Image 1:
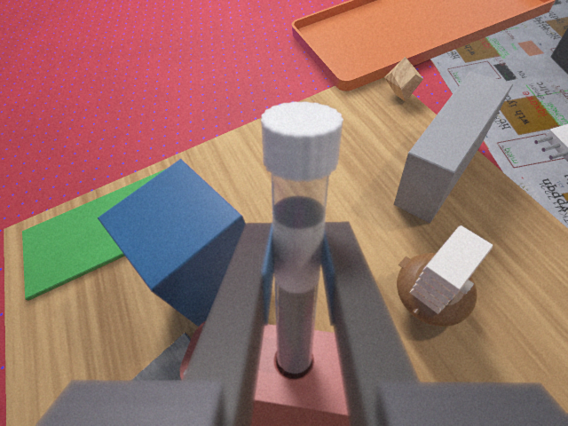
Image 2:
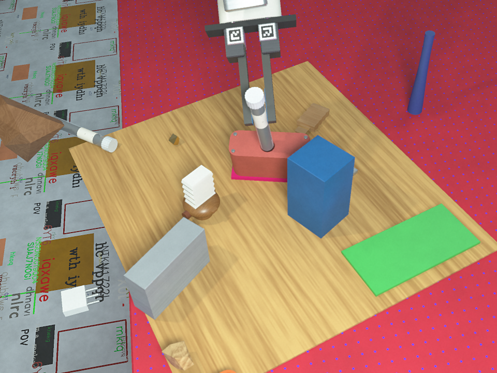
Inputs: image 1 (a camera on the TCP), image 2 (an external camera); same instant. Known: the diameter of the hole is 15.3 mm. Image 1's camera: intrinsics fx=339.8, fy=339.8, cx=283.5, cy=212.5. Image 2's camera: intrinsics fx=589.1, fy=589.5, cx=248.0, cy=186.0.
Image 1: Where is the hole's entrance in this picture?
(293, 359)

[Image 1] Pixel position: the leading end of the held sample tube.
(294, 357)

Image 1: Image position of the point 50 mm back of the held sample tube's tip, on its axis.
(296, 278)

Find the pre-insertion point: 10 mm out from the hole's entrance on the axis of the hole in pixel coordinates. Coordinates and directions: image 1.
(292, 347)

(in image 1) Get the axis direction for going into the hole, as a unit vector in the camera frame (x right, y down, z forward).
[0.07, 0.76, 0.64]

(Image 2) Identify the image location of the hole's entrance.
(267, 145)

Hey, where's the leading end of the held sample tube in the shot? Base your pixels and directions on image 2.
(267, 145)

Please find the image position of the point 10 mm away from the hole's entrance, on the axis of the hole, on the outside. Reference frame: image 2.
(266, 141)

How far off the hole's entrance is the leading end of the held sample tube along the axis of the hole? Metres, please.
0.0010 m

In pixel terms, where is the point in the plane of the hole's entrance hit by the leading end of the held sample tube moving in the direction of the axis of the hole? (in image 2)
(267, 145)

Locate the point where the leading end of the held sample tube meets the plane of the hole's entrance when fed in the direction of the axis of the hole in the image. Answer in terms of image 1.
(294, 358)

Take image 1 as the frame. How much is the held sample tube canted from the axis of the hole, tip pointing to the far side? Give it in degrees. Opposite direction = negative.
-1

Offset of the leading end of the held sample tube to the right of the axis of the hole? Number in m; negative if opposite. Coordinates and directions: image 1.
0.0003

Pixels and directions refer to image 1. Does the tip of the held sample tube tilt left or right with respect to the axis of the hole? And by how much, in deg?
left, 4°

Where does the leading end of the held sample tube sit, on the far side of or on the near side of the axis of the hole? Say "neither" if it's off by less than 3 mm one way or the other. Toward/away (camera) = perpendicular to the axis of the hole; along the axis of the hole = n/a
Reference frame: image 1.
neither
